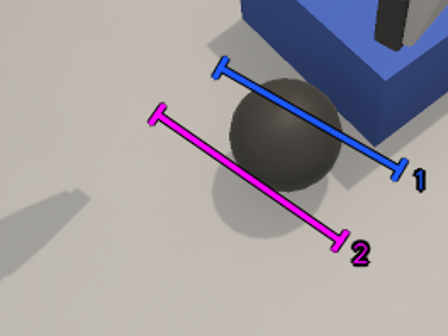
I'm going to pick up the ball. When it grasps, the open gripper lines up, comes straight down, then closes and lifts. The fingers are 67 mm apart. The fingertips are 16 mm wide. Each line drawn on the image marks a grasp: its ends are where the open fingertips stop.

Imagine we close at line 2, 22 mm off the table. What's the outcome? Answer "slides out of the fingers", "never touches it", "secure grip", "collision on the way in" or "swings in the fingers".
slides out of the fingers
